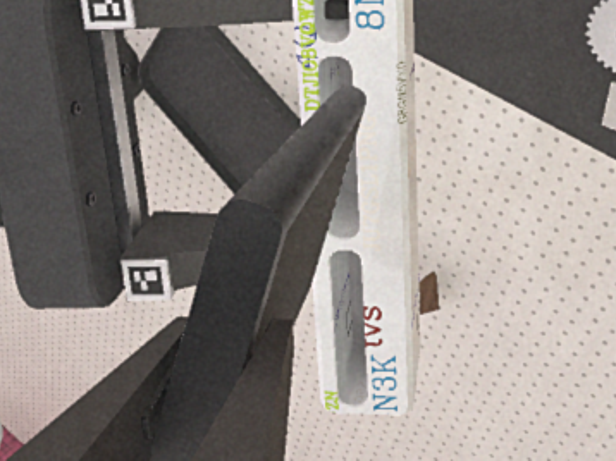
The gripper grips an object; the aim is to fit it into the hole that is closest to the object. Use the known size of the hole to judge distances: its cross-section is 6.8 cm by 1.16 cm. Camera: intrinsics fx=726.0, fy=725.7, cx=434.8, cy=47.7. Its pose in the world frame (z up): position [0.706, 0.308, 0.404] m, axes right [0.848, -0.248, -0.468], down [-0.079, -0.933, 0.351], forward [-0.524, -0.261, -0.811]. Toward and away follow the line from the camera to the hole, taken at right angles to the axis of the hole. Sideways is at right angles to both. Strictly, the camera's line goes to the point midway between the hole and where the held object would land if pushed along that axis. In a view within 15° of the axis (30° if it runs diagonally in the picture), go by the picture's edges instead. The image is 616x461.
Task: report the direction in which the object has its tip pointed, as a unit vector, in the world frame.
[-0.50, -0.17, -0.85]
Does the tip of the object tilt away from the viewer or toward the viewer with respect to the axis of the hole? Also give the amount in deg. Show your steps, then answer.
Tip at (322, 191)
50 mm back along its center line: (284, 257)
If it were straight, that would be at (278, 293)
The difference has a component of 33.6 px toward the viewer
At about 3.72 px/mm, that's 33.6 / 3.72 = 9.0 mm
Its rear end leans asin(9.0 / 50) = 10° that way, so its tip points away from the viewer
Answer: Away, 10°
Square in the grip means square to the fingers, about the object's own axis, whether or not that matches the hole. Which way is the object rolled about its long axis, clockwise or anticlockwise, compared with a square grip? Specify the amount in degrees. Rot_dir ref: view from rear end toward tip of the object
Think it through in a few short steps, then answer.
Across its tip, its midline runs from (306, 186) to (338, 196)
Square in the fingers, that would run from (305, 191) to (339, 191)
So it's rolled about 17° clockwise
Answer: Clockwise, 17°
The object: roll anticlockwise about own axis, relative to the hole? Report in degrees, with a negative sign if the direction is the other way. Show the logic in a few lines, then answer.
Across its tip, its midline runs from (306, 186) to (338, 196)
Matched to the hole, that would run from (305, 191) to (339, 191)
So it's rolled about 17° clockwise
Answer: -17
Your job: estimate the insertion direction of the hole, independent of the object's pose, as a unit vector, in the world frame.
[-0.43, 0.00, -0.90]
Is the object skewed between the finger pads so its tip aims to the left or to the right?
Left
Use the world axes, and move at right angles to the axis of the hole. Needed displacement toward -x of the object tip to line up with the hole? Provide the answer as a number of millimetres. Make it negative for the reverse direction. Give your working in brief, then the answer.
Move to the right ≈ -0.2 mm, along [0.71, -0.61, -0.34]
Move away from the viewer ≈ 3.1 mm, along [-0.55, -0.79, 0.27]
x: -0.2 × 0.71 + 3.1 × -0.55 = -1.8 mm
Answer: 1.8
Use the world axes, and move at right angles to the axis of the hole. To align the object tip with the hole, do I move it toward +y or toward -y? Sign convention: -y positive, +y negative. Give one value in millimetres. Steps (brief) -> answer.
Move to the right ≈ -0.2 mm, along [0.71, -0.61, -0.34]
Move away from the viewer ≈ 3.1 mm, along [-0.55, -0.79, 0.27]
y: -0.2 × -0.61 + 3.1 × -0.79 = -2.3 mm
Answer: 2.3
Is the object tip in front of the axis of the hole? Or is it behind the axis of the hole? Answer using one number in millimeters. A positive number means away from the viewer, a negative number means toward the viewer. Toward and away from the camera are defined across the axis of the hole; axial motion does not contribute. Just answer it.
-3.1
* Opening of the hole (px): (339, 151)
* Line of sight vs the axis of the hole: 27°
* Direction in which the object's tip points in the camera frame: [0.02, -0.10, 0.99]
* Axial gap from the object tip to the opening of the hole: 34.3 mm
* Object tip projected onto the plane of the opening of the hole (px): (342, 144)
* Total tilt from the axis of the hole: 11°
